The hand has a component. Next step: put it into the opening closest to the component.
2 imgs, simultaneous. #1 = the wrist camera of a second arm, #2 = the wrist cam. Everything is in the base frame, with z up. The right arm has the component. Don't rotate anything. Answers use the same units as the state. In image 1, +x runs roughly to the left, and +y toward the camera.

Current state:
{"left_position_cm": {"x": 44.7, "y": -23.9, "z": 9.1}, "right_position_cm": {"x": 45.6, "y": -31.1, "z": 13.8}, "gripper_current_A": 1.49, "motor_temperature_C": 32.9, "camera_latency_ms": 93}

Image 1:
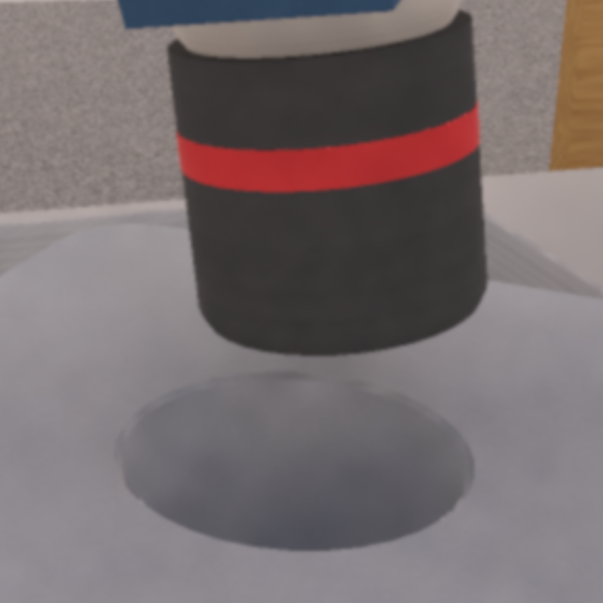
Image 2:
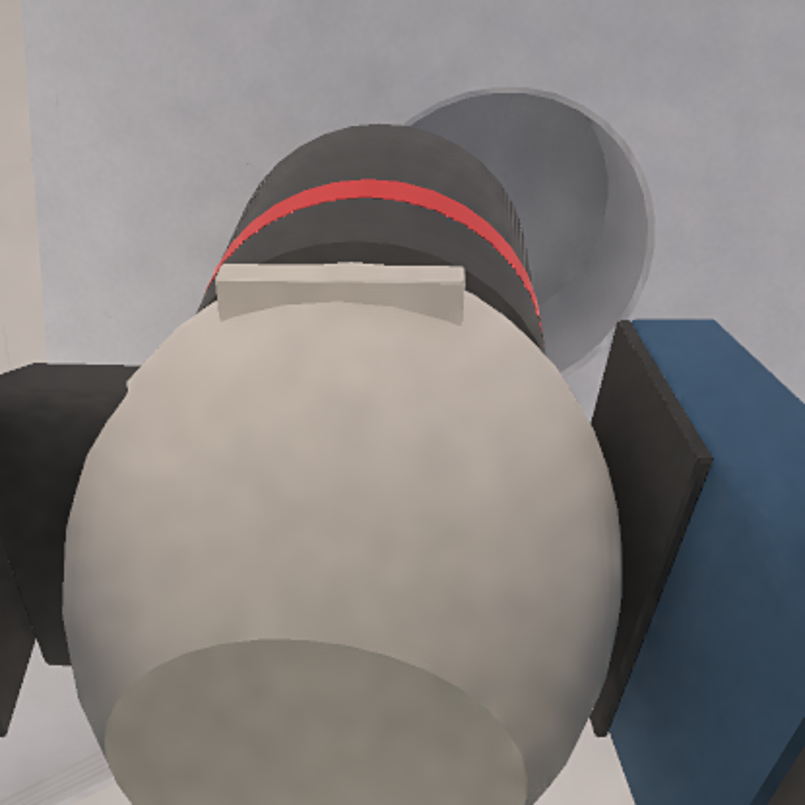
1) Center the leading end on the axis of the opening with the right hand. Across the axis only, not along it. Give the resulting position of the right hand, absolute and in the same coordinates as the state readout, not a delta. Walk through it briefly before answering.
Now at {"x": 45.6, "y": -31.1, "z": 13.8}
Move by {"x": 0.4, "y": 1.2, "z": 0.0}
x: 45.6 + 0.4 = 46.0
y: -31.1 + 1.2 = -29.9
z: 13.8 + 0.0 = 13.8
=> {"x": 46.0, "y": -29.9, "z": 13.8}
